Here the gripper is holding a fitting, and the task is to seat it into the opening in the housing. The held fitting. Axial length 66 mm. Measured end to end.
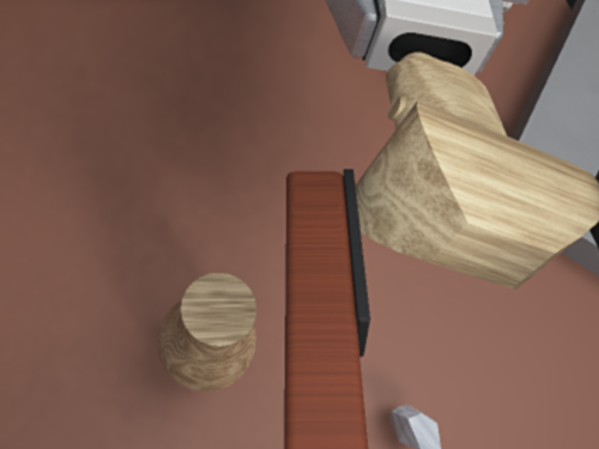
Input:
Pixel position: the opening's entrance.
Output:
[430, 52]
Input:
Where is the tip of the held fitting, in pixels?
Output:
[434, 77]
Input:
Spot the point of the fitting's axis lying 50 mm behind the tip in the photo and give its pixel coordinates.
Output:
[473, 201]
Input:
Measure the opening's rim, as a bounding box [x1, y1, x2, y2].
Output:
[388, 32, 471, 71]
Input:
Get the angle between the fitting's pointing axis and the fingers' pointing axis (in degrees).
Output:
0 deg
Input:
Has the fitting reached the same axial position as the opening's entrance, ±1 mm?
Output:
no
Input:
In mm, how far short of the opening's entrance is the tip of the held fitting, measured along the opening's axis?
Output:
11.1 mm
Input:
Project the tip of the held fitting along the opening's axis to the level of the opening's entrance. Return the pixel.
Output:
[430, 52]
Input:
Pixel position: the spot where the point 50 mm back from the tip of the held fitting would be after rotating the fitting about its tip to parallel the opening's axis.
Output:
[459, 224]
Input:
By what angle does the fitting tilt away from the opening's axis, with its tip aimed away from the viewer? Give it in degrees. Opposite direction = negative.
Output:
8
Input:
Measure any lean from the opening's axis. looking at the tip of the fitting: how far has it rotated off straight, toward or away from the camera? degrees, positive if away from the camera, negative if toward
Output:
+8°
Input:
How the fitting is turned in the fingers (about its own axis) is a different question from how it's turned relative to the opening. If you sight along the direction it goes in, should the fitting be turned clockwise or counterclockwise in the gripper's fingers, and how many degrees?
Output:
Counterclockwise, 25 degrees
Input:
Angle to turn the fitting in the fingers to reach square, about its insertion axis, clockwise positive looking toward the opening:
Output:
-25°
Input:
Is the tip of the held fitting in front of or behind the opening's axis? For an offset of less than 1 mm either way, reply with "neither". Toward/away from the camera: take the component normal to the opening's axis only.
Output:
neither
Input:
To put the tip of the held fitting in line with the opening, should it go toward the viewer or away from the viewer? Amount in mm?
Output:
away, 0.1 mm
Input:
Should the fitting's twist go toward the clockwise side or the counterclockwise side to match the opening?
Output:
counterclockwise
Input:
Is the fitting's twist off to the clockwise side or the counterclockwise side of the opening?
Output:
clockwise
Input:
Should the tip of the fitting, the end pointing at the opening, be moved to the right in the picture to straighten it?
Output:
Yes
